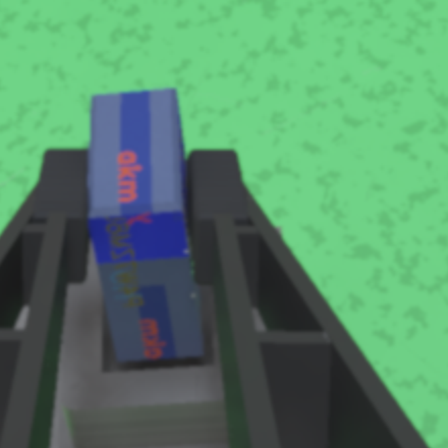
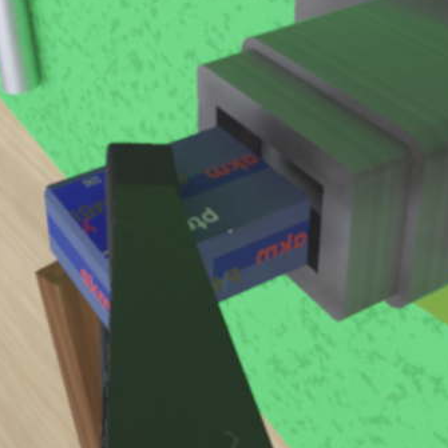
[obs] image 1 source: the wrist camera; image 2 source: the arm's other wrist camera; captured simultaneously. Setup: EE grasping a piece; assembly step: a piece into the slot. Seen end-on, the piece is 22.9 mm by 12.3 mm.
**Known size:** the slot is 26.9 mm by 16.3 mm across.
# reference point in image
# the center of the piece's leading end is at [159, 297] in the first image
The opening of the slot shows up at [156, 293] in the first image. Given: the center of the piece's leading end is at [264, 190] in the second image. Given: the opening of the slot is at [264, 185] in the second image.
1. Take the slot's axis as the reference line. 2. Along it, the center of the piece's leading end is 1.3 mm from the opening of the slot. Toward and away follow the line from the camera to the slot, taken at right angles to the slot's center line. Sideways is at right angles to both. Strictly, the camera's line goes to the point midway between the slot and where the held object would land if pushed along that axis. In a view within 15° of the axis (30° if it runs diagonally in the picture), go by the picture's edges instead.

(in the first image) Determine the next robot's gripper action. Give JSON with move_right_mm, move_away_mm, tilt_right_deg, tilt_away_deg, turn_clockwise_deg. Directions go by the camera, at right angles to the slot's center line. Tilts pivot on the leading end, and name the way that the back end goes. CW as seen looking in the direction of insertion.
{"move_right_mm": -0.4, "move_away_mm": 1.8, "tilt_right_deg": 0, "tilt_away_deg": 0, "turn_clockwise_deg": 0}
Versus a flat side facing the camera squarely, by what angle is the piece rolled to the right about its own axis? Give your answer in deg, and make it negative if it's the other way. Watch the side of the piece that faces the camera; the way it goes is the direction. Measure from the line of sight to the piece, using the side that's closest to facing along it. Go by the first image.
-7
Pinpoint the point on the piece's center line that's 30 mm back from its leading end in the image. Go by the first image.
[135, 158]
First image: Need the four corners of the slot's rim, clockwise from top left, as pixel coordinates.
[103, 229], [205, 221], [214, 365], [101, 373]
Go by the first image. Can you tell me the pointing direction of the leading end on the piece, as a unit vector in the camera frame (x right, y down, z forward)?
[0.13, 0.76, 0.63]
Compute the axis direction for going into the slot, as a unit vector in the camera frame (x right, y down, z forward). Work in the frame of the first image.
[0.13, 0.76, 0.63]
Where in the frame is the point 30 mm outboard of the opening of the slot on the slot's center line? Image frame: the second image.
[96, 249]
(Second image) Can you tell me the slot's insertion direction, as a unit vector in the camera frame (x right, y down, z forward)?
[0.89, -0.26, 0.37]
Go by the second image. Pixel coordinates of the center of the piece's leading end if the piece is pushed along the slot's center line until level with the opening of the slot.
[271, 187]
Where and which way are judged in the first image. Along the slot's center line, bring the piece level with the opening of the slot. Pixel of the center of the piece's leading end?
[160, 302]
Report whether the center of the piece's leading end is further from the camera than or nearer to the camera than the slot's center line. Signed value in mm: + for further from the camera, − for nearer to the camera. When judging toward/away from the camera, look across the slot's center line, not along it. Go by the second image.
-1.7
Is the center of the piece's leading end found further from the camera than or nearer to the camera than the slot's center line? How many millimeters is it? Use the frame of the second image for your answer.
Nearer, 1.7 mm
